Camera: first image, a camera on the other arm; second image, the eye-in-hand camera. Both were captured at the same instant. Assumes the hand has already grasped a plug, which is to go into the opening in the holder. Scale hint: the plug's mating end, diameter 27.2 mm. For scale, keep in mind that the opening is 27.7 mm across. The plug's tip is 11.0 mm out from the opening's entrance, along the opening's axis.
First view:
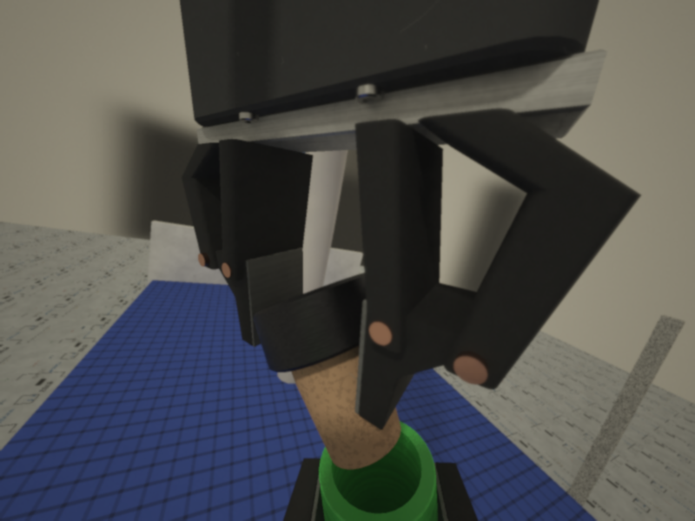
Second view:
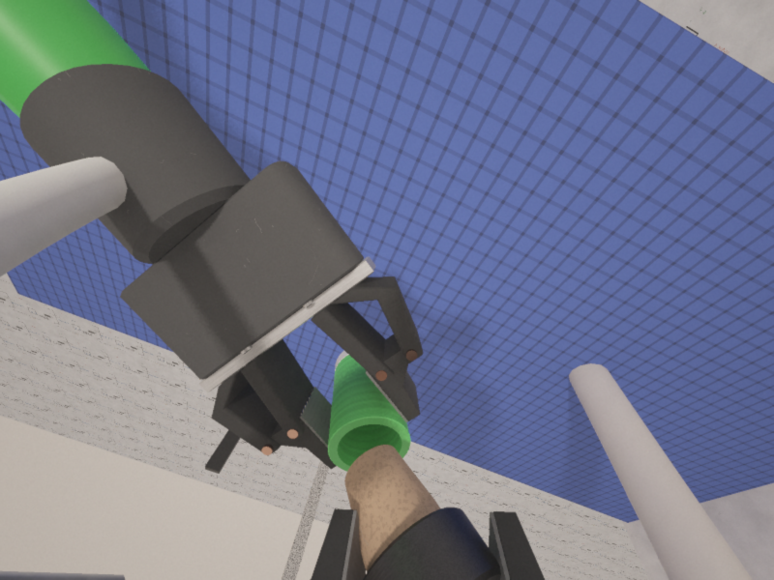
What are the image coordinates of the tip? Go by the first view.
(365, 437)
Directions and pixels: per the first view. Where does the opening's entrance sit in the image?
(375, 460)
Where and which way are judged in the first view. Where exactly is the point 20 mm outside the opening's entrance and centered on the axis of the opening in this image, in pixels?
(370, 403)
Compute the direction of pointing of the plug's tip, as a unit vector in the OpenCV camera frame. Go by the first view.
[0.35, 0.93, -0.11]
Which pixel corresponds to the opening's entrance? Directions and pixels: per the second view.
(370, 447)
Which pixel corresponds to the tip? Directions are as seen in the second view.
(371, 468)
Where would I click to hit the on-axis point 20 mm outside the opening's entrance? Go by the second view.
(373, 499)
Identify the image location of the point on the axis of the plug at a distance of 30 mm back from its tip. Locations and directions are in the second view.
(415, 559)
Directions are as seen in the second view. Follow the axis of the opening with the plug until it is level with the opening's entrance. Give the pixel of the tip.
(370, 441)
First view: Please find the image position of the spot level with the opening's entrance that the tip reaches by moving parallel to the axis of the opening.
(368, 469)
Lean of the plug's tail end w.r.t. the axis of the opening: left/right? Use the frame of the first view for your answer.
left
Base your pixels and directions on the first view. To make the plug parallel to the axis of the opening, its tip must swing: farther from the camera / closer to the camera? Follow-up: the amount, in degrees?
farther, 15 degrees
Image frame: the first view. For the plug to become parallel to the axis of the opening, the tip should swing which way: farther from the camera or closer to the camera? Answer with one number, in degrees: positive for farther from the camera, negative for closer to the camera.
15
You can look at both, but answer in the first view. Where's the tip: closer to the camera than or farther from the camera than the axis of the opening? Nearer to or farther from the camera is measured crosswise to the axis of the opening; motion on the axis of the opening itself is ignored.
closer
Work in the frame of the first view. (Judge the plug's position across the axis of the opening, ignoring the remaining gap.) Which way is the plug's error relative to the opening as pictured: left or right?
Left
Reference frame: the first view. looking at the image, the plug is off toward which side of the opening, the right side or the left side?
the left side
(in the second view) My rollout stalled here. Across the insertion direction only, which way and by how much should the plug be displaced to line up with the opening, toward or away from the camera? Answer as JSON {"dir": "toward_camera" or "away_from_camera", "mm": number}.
{"dir": "away_from_camera", "mm": 3.5}
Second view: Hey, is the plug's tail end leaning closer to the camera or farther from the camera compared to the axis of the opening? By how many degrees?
farther, 1 degree
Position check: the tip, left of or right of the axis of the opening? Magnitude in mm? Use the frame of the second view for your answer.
right, 0.2 mm
